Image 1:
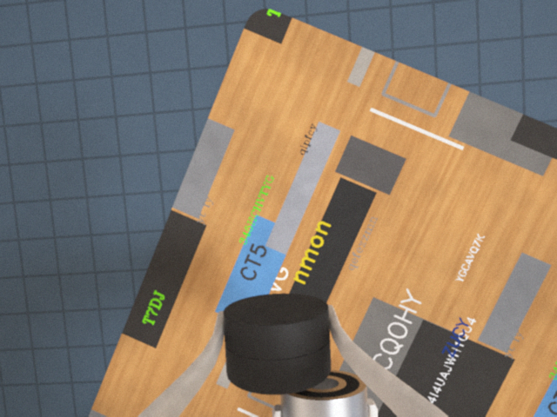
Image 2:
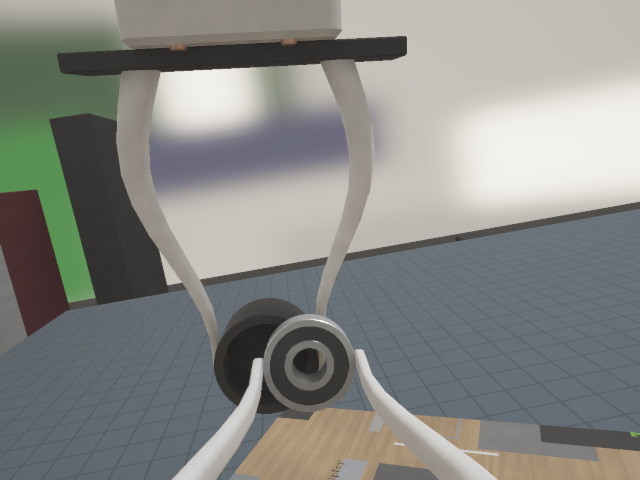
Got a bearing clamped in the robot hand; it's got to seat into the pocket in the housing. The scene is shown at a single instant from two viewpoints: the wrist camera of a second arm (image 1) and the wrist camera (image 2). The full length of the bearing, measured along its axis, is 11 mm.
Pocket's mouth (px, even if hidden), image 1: [278, 368]
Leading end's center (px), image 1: [322, 383]
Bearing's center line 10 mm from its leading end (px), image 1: [324, 410]
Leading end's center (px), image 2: [308, 357]
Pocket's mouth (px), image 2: [266, 365]
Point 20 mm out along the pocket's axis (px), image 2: [263, 389]
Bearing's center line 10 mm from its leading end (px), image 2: [309, 364]
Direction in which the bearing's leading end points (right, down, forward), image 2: [-0.05, 0.00, 1.00]
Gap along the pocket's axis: 5.1 mm
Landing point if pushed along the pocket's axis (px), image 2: [308, 352]
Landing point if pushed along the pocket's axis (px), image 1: [322, 370]

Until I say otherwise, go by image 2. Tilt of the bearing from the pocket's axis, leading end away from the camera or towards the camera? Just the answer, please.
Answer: Away

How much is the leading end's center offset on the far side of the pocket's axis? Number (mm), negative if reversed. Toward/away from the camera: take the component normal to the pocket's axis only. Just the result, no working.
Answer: -5.4

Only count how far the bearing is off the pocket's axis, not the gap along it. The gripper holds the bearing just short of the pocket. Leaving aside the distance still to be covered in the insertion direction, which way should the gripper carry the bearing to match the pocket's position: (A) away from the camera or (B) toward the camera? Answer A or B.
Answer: A

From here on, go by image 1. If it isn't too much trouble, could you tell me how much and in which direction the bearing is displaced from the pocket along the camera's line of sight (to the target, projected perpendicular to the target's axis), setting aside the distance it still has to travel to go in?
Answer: 2.7 mm toward the camera
